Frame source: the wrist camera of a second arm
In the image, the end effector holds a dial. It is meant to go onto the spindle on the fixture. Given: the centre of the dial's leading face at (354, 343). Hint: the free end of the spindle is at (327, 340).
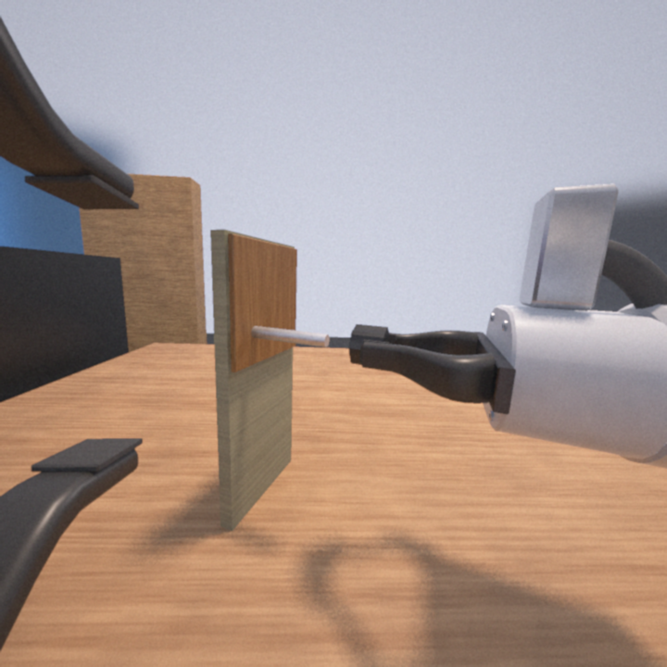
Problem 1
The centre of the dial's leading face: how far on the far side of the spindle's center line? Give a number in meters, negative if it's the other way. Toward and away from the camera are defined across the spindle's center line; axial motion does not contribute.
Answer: 0.000
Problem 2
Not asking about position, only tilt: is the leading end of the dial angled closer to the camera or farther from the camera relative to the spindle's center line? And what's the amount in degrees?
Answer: 0°
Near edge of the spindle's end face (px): (324, 340)
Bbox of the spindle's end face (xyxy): [324, 334, 329, 347]
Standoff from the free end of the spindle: 0.018 m
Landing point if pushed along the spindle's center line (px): (327, 340)
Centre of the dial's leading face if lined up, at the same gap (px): (354, 344)
